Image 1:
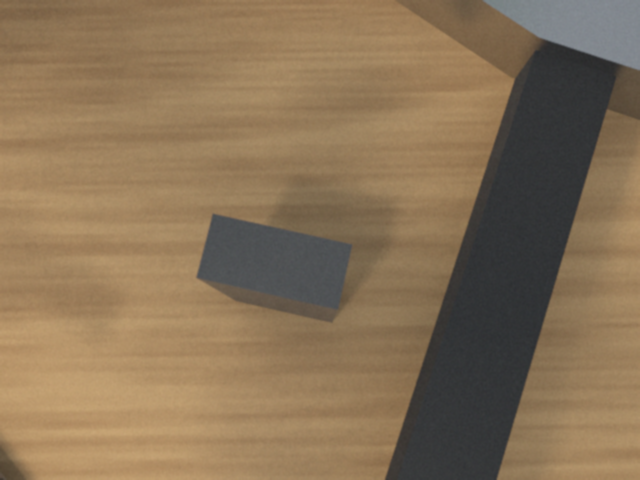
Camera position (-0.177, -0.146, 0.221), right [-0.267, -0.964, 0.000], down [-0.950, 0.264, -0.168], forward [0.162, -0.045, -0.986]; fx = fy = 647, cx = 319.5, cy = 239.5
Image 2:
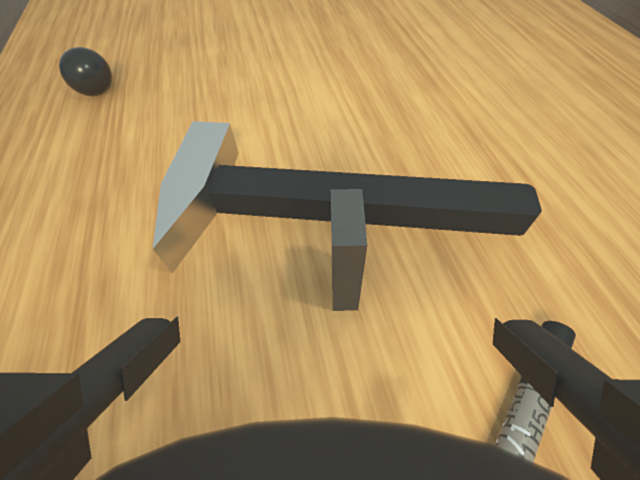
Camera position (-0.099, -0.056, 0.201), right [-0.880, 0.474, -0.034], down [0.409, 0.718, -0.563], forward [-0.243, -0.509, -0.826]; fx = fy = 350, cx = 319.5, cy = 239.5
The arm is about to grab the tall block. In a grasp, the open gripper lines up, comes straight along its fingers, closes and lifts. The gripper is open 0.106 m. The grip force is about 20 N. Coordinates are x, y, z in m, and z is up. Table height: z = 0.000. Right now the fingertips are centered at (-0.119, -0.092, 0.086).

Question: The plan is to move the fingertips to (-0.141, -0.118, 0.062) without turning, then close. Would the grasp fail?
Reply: Yes

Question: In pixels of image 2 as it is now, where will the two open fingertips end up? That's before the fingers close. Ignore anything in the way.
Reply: (231, 278) and (468, 278)

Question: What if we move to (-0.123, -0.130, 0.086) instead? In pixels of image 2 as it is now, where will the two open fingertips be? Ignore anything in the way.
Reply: (162, 244) and (429, 243)

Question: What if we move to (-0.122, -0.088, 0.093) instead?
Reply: (182, 330) and (515, 332)

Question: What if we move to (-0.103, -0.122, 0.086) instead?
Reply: (116, 281) and (399, 281)
